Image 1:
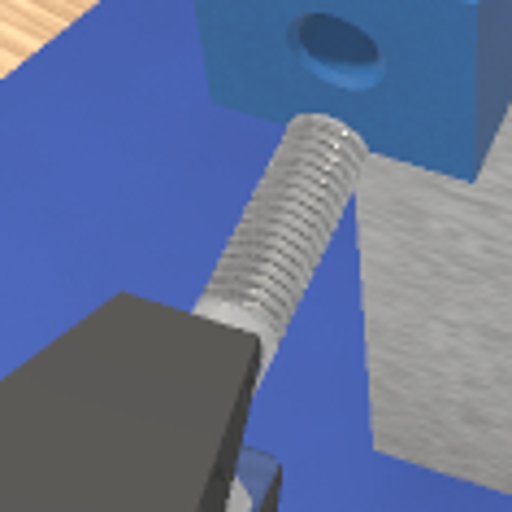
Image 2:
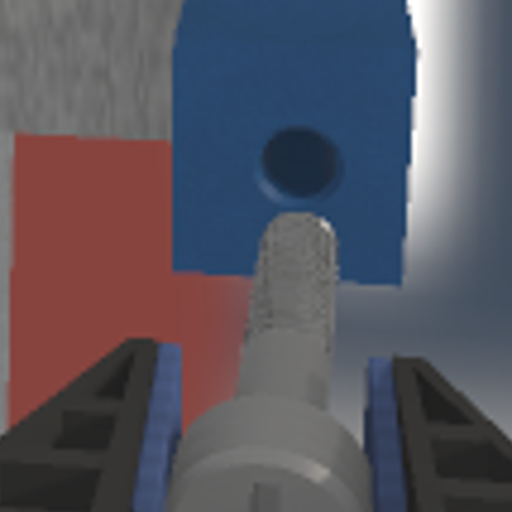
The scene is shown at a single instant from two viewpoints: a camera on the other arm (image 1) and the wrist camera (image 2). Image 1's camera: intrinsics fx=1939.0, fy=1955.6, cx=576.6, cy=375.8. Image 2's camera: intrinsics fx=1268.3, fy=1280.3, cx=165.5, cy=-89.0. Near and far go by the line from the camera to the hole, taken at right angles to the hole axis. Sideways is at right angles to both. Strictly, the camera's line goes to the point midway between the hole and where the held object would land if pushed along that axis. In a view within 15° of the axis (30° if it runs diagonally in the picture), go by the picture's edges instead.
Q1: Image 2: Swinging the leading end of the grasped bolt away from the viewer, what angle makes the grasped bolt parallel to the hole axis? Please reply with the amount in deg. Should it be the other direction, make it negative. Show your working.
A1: If it were straight, the grasped bolt would be seen about 31° from end-on
It's seen about 30° from end-on
Its back end leans 31 - 30 = 1° toward the viewer, so its leading end points away from the viewer
Final answer: -1
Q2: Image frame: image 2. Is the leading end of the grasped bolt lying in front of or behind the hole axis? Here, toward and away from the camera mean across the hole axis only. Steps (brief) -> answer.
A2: Image 2: leading end at [299, 244], hole at [298, 167]
Image 1: leading end at [330, 139], hole at [335, 51]
Let g be the gap along the axis, d the offset away from image 2's camera, and s the offset to the right in image 2
s ≈ 0.2 mm
In image 2 it looks 7.7 mm out along the axis: 0.46 g + 0.89 d = 7.7
In image 1 it looks 7.1 mm out along the axis: 0.81 g - 0.22 d - 0.54 s = 7.1
Solving: g = 9.9 mm, d = 3.6 mm
Final answer: Behind
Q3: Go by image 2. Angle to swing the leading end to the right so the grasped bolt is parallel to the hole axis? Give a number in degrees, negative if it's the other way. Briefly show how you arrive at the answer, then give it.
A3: Leading end at [299, 244]
30 mm back along its center line: [277, 439]
If it were straight, that would be at [298, 445]
The difference has a component of 21.8 px to the left
At about 12.6 px/mm, that's 21.8 / 12.6 = 1.7 mm
Its back end leans asin(1.7 / 30) = 3° that way, so its leading end points to the right
Final answer: -3
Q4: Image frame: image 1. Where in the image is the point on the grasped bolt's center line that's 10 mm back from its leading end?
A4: [285, 228]
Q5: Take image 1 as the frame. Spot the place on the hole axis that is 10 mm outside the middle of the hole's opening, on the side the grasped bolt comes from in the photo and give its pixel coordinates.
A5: [293, 132]
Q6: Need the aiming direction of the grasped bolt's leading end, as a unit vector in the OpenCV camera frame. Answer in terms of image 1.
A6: [0.33, -0.83, 0.45]
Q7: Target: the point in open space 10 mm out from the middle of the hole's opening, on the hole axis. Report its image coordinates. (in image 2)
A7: [297, 214]
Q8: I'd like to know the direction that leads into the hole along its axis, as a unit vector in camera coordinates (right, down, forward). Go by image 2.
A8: [0.10, -0.28, 0.95]
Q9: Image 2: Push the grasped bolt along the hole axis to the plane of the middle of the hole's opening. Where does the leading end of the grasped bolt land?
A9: [299, 196]
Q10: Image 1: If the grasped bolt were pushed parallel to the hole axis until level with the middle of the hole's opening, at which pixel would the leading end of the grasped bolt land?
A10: [370, 60]
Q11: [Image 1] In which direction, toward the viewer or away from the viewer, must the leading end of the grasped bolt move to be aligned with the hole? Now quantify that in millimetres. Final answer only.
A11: Away, 1.5 mm
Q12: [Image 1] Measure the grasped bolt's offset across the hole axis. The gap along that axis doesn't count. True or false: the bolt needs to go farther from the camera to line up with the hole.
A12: True
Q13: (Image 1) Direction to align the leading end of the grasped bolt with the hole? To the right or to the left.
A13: Left
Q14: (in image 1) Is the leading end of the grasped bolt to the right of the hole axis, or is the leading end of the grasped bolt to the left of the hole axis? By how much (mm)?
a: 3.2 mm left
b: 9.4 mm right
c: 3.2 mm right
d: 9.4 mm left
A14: c
